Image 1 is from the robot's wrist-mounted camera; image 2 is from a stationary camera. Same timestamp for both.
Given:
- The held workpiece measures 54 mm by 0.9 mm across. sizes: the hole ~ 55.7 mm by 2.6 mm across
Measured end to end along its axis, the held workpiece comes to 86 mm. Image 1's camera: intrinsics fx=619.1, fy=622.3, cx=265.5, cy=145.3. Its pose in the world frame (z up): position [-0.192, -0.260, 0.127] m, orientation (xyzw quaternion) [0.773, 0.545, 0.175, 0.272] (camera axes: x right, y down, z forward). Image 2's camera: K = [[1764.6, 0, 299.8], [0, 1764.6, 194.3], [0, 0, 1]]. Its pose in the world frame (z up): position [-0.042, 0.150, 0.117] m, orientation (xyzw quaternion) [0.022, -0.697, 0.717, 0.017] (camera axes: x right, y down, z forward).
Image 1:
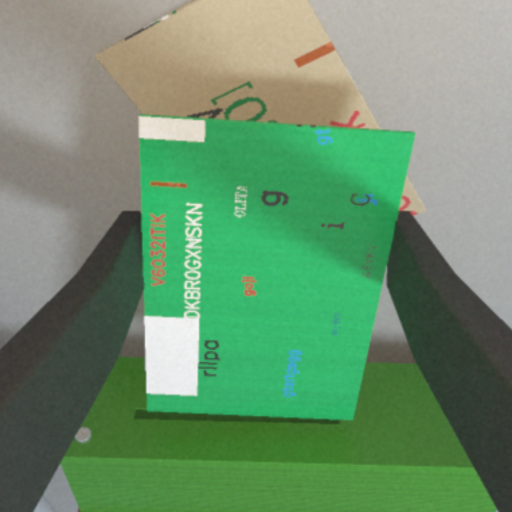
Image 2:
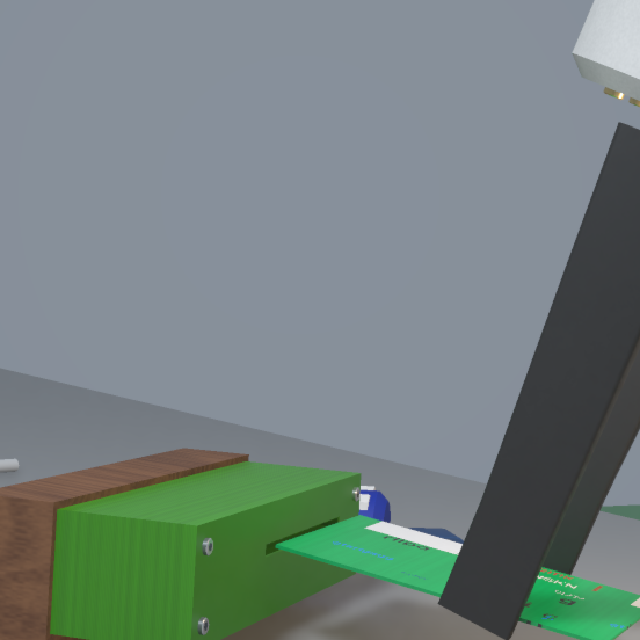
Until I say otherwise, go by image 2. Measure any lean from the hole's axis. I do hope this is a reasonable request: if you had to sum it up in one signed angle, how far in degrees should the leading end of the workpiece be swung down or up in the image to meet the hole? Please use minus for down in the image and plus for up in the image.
-9°

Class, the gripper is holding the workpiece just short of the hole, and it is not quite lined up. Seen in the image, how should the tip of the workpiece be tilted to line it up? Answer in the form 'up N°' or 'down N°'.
down 9°

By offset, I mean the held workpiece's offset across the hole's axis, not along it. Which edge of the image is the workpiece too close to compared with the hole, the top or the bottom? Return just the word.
top

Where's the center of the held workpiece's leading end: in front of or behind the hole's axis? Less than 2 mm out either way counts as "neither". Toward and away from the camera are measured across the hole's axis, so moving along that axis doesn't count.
in front

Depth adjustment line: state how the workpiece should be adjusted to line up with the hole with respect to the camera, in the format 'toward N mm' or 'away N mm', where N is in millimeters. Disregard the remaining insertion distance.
away 4.4 mm

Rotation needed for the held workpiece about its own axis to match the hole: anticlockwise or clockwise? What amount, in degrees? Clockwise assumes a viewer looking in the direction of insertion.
1 degree clockwise

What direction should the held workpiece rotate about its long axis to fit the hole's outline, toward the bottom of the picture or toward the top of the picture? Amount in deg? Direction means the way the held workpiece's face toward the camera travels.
1 degree up

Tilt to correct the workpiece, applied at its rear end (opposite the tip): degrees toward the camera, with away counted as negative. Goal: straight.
-3°
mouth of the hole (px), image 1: (236, 415)
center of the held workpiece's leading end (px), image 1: (250, 414)
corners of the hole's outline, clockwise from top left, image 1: (135, 408), (339, 413), (339, 423), (133, 417)
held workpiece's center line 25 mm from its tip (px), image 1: (257, 346)
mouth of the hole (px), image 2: (304, 535)
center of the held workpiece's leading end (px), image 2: (319, 530)
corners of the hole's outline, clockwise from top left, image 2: (266, 545), (339, 517), (338, 527), (265, 555)
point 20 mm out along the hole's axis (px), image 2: (375, 544)
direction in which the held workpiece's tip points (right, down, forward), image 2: [-0.89, -0.18, 0.42]
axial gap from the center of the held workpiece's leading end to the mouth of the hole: 5.5 mm
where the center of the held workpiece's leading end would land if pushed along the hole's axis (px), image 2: (299, 528)
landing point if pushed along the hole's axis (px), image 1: (251, 425)
